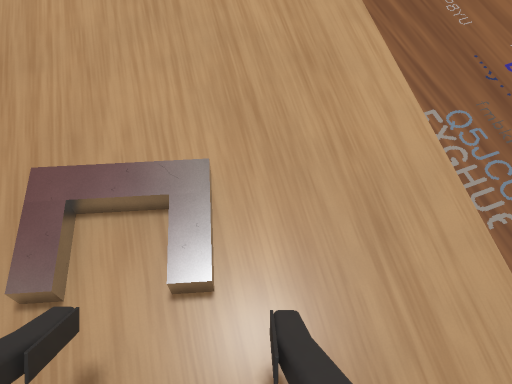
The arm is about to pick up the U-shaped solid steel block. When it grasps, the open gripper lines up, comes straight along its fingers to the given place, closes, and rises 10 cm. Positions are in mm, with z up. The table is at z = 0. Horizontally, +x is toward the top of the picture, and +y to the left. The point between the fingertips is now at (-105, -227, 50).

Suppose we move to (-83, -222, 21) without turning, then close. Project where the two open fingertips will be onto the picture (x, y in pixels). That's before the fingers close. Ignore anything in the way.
(99, 285) and (254, 287)

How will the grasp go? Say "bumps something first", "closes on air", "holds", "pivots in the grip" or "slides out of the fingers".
closes on air

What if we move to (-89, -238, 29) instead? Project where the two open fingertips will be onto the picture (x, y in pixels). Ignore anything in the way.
(129, 294) and (293, 297)

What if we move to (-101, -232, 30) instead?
(110, 321) and (280, 324)

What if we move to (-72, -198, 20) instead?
(51, 261) and (203, 264)
